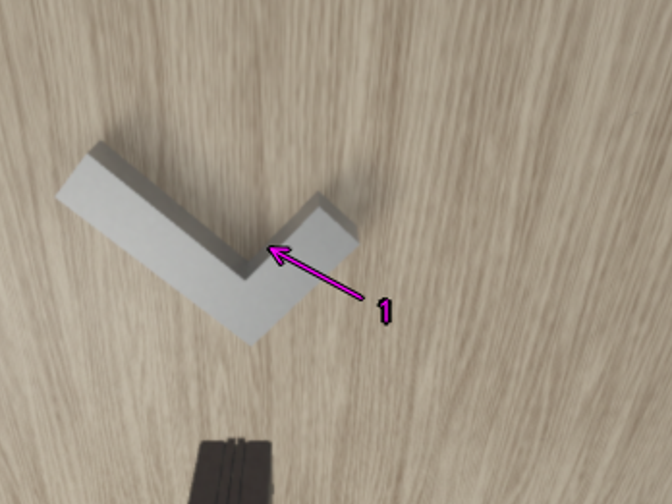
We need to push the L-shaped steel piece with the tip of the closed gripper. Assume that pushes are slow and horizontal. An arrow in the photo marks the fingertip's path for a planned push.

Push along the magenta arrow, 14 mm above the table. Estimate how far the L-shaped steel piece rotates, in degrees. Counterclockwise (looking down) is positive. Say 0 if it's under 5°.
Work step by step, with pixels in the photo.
The push goes from [361, 298] to [271, 249].
In the photo, it goes mostly left.
The center of mass is at [217, 250].
The push's line passes above the center of mass.
Pushing left, above the center of mass, turns it counterclockwise.
Answer: 11
